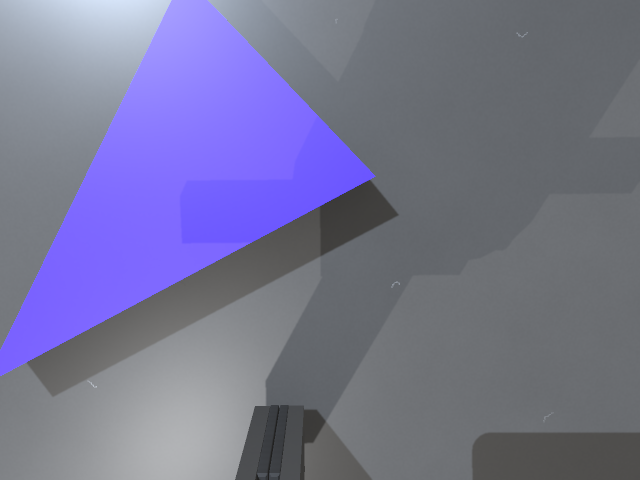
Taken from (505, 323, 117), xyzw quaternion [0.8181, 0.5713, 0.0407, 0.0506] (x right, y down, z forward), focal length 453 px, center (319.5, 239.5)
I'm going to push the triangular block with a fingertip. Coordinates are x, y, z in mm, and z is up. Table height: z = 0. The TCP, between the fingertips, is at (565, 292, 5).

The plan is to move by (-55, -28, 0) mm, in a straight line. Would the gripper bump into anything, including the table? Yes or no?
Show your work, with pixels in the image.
Path of the gripper's tip: (280, 436) to (96, 279)
Height above the table: 5 mm to 5 mm
After 41 mm, a finger hits the triangular block at (117, 311).
Answer: Yes

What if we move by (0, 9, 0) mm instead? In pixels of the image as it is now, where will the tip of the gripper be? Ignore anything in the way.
(311, 425)

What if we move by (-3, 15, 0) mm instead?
(329, 407)
